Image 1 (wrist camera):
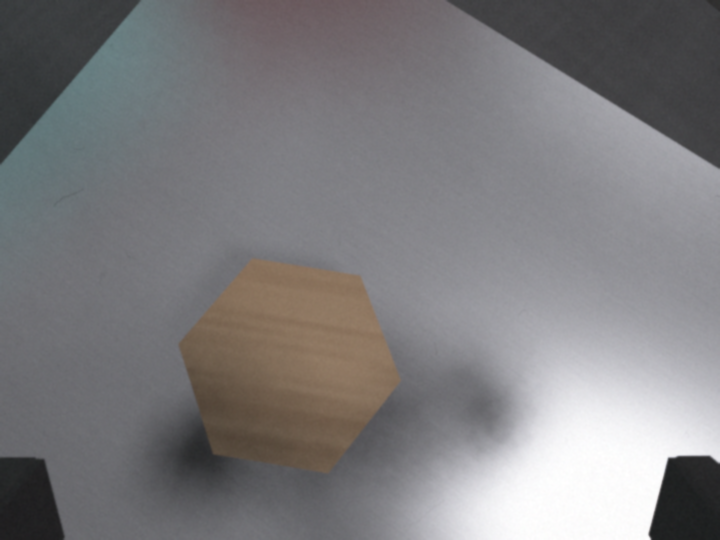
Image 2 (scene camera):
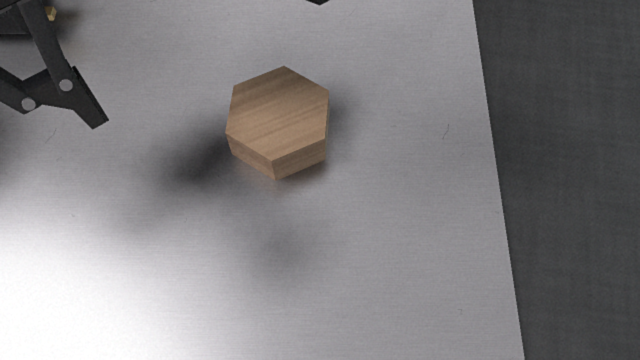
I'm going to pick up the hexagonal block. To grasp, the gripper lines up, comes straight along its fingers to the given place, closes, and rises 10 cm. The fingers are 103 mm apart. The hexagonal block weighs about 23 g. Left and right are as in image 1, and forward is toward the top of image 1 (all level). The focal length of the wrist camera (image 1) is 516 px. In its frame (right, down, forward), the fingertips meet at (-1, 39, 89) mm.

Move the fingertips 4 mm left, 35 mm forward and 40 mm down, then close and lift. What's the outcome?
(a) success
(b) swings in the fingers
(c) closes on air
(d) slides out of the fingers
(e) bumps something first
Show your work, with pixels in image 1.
Open fingertips: (142, 313) and (538, 312)
Their height above the table: 10 mm
Way in: clear.
The fingers overlap it by 16 mm from their tips.
Width at the pads: 50 mm
Once gripped, the pads press on it about 10° from head-on.
Weight: about 23 g
Center of mass: (294, 361)
The pads can hold that.
Answer: a

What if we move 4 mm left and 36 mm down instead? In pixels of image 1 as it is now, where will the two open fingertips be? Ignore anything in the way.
(123, 457) and (552, 456)

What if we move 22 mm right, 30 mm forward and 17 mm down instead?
(217, 329) and (698, 328)

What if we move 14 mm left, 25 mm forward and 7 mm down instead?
(16, 352) and (552, 351)

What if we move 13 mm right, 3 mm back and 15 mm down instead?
(165, 495) and (681, 493)
